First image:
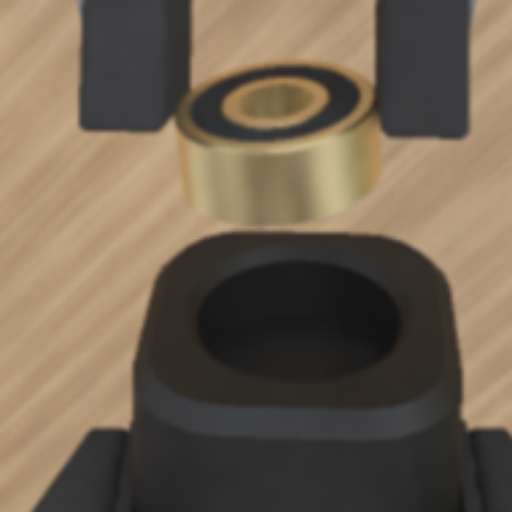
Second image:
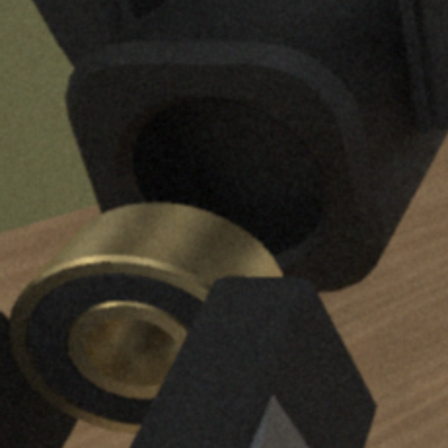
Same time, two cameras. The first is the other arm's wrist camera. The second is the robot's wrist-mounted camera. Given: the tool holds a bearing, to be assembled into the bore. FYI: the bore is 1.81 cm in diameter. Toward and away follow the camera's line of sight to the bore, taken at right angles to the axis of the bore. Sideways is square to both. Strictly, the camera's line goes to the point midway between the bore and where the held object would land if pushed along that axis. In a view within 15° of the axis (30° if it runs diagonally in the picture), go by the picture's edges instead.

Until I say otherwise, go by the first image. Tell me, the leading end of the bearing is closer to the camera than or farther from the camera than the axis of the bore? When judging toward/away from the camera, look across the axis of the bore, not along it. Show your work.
The first image: leading end at (282, 171), bore at (299, 307)
The second image: leading end at (175, 292), bore at (223, 188)
Let g be the gap along the axis, d the offset away from the first image's camera, and s the offset to the right in the first image
s ≈ -1.5 mm
In the first image it looks 11.0 mm out along the axis: 0.84 g + 0.55 d = 11.0
In the second image it looks 2.6 mm across the axis (right is positive): 0.73 d - 0.69 s = 2.6
Solving: g = 11.7 mm, d = 2.1 mm
Answer: farther
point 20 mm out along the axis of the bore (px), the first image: (300, 93)
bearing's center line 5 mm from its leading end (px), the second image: (145, 336)
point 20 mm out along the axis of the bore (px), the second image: (82, 348)
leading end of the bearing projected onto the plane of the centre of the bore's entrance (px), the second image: (245, 207)
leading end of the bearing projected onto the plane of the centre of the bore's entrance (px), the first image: (282, 292)
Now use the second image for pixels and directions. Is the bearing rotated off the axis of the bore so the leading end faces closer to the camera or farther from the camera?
farther
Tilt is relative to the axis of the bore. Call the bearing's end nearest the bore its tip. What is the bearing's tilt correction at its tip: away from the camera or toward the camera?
The tip needs 4° toward the camera.
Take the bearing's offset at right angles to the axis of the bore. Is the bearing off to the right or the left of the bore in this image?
The right
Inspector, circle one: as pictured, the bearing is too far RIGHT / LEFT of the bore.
Right
